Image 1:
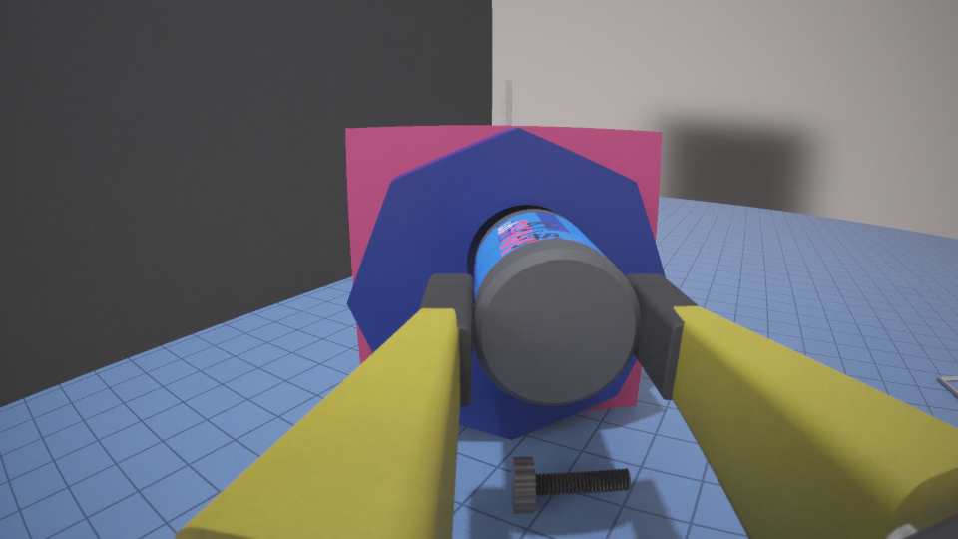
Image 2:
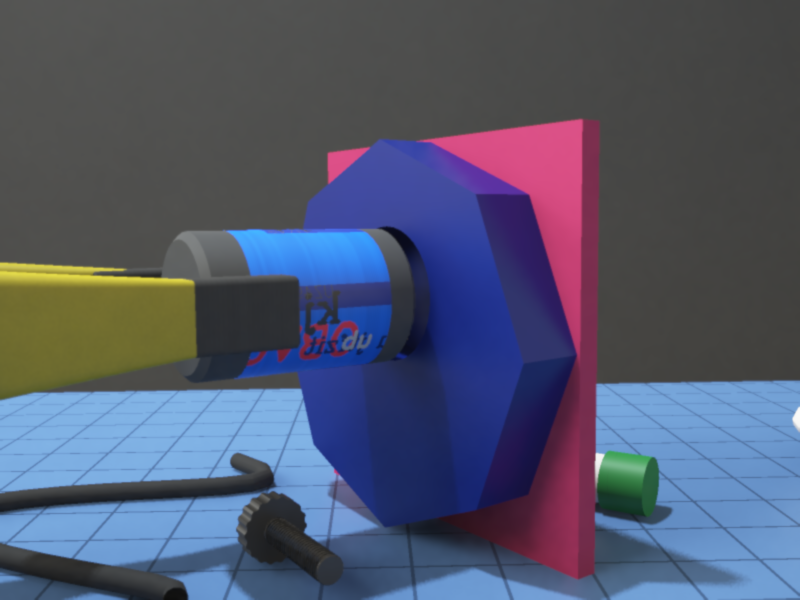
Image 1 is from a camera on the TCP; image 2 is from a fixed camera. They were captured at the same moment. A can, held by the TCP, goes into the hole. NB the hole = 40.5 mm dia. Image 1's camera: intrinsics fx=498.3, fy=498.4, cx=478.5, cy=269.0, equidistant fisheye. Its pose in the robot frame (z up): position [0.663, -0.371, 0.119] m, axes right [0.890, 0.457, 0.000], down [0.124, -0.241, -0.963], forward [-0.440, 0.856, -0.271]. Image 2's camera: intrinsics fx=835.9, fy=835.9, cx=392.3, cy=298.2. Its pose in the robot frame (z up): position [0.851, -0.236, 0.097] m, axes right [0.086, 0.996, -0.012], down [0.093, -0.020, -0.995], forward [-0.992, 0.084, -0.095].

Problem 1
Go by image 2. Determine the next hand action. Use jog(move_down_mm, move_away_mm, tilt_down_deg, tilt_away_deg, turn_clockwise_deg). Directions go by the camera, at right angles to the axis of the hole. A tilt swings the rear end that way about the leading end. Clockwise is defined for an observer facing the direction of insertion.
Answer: jog(-0.3, 1.9, 1, -4, 0)
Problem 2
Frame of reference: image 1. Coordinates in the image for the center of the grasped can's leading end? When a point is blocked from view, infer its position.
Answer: (532,265)
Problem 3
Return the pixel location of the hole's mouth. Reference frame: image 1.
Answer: (525,262)
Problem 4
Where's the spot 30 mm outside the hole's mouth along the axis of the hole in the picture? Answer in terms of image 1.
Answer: (542,289)
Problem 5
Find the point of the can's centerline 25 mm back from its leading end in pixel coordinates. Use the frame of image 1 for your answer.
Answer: (541,287)
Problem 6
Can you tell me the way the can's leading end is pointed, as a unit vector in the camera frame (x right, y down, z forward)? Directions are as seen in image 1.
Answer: [0.00, -0.27, 0.96]
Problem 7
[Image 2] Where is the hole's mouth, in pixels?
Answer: (387,293)
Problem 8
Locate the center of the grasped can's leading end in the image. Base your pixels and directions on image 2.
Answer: (382,295)
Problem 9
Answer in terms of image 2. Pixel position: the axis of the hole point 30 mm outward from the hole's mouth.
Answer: (300,300)
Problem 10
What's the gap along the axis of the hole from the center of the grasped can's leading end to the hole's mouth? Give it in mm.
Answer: 3.2 mm
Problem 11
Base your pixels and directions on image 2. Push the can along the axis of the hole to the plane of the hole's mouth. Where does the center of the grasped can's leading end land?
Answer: (391,294)
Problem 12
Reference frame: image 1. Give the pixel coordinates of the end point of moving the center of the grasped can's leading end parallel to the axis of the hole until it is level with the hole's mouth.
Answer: (530,262)
